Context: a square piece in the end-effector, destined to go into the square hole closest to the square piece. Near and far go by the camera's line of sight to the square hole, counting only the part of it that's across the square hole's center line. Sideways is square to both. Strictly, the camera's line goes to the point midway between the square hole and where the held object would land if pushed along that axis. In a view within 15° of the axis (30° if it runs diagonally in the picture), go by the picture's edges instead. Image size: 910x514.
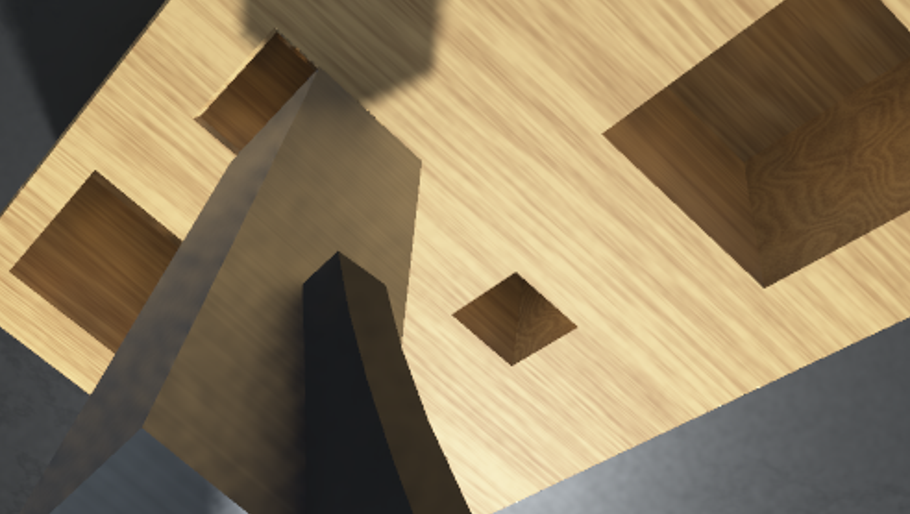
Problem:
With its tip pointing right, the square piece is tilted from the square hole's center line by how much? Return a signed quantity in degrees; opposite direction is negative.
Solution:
-1
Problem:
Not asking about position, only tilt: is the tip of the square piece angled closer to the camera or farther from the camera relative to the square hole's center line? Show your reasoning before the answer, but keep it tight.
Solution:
Tip at [324, 161]
50 mm back along its center line: [272, 304]
If it were straight, that would be at [230, 360]
The difference has a component of 61.5 px closer to the camera
At about 5.64 px/mm, that's 61.5 / 5.64 = 10.9 mm
Its tail end leans asin(10.9 / 50) = 13° that way, so its tip points farther from the camera
Answer: farther
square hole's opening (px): [285, 121]
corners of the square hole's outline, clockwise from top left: [275, 33], [378, 125], [294, 200], [198, 118]
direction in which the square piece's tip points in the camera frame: [0.19, -0.44, 0.88]
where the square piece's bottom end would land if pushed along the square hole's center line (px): [338, 132]
